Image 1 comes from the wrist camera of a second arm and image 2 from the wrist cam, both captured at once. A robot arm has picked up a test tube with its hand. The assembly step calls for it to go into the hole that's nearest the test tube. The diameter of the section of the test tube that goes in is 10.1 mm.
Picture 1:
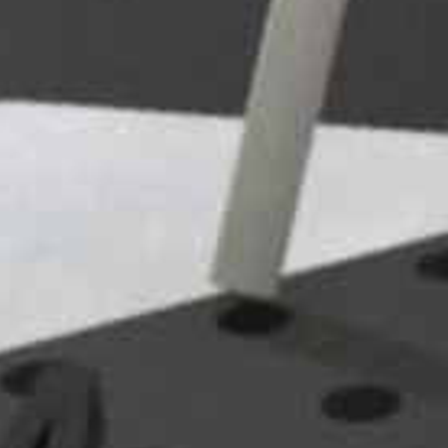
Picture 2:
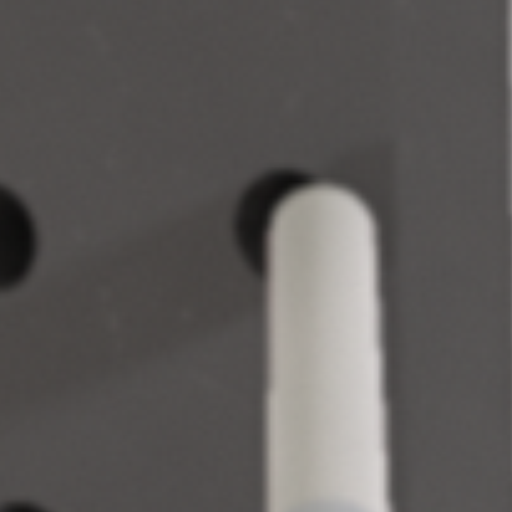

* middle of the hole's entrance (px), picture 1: (254, 319)
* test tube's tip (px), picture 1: (241, 293)
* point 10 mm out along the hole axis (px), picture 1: (248, 254)
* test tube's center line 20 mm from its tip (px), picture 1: (272, 157)
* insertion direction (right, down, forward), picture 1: [0.04, 0.86, 0.50]
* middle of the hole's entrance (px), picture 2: (286, 227)
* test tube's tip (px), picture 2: (322, 230)
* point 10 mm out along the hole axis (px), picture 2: (258, 233)
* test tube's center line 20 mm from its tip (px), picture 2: (324, 341)
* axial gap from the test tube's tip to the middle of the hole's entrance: 2.4 mm
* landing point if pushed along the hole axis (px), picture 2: (328, 228)
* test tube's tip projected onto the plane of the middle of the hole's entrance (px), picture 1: (242, 308)

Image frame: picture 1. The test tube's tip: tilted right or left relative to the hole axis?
left

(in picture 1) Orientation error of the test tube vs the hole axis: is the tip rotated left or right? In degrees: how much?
19 deg left

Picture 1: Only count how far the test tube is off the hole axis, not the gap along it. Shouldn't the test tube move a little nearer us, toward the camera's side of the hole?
Yes

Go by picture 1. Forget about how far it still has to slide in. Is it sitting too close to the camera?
No

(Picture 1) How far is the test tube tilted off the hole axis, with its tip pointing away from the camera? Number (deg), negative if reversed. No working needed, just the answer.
-23

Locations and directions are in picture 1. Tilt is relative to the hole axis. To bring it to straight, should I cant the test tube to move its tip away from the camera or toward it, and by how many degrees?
Tip away from the camera, 23°

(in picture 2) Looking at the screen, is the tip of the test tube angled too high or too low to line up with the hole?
Too high

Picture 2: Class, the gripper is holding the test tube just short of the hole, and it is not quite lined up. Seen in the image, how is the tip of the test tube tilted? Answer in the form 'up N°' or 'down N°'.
up 28°
